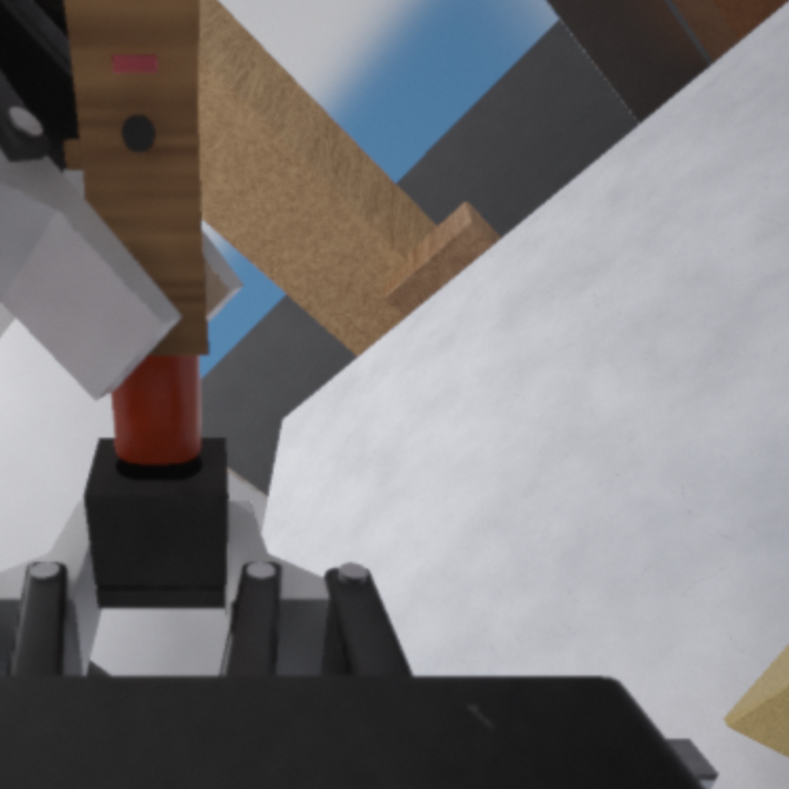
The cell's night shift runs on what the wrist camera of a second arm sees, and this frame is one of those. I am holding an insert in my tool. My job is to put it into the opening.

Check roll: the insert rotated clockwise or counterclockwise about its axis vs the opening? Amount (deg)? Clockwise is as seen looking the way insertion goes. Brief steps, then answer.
Across its tip, its midline runs from (118, 450) to (198, 450)
Matched to the opening, that would run from (118, 450) to (198, 450)
So it's rolled about 0°
Answer: 0 deg
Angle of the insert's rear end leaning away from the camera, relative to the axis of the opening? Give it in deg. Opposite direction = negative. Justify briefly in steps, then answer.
If it were straight, the insert would be seen about 60° from end-on
It's seen about 64° from end-on
Its rear end leans 64 - 60 = 4° farther from the camera, so its tip points closer to the camera
Answer: +4
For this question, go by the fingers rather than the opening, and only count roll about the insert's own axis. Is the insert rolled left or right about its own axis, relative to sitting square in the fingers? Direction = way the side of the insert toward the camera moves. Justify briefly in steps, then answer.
Across its tip, its midline runs from (118, 450) to (198, 450)
Square in the fingers, that would run from (124, 442) to (193, 458)
So it's rolled about 27° right
Answer: right
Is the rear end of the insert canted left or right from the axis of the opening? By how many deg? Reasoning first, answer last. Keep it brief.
Tip at (158, 450)
50 mm back along its center line: (142, 135)
If it were straight, that would be at (143, 137)
The difference has a component of 0.9 px left
At about 7.13 px/mm, that's 0.9 / 7.13 = 0.1 mm
Its rear end leans asin(0.1 / 50) = 0° that way
Answer: 0 deg
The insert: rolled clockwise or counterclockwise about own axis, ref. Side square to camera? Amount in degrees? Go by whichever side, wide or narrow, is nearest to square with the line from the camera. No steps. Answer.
clockwise, 5 deg
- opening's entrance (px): (159, 464)
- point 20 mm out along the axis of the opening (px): (154, 362)
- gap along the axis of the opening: 2.8 mm
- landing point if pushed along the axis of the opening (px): (159, 463)
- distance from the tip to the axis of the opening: 0.3 mm
